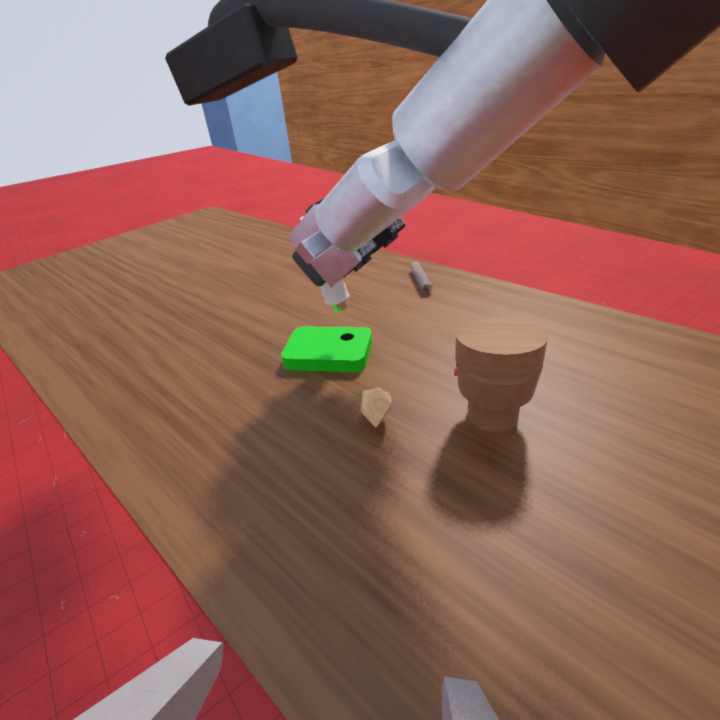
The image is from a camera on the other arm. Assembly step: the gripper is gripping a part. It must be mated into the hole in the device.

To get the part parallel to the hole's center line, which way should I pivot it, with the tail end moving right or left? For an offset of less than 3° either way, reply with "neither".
right
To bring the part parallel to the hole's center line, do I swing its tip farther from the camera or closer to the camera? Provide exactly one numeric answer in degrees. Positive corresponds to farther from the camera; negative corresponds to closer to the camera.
4.0
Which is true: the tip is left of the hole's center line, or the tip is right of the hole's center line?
left
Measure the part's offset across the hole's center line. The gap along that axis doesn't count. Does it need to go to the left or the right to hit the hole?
right
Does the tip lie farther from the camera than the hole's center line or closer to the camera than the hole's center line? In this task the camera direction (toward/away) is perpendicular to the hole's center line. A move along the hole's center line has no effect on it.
closer
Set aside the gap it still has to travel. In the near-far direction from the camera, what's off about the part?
It's too near the camera.
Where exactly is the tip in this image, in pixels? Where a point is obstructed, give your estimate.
(340, 308)
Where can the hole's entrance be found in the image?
(347, 336)
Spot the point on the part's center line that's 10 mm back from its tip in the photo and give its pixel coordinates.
(335, 293)
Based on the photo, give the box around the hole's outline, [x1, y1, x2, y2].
[339, 333, 354, 340]
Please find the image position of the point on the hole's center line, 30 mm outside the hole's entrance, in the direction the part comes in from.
(341, 294)
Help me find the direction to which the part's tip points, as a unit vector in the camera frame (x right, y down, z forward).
[0.30, 0.81, 0.50]
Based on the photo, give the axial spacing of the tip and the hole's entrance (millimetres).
21.9
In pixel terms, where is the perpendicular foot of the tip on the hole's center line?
(343, 306)
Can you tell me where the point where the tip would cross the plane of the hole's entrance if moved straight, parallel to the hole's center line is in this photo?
(344, 338)
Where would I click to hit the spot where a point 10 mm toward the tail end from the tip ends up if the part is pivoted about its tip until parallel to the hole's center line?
(339, 293)
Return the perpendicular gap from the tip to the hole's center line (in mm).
2.5
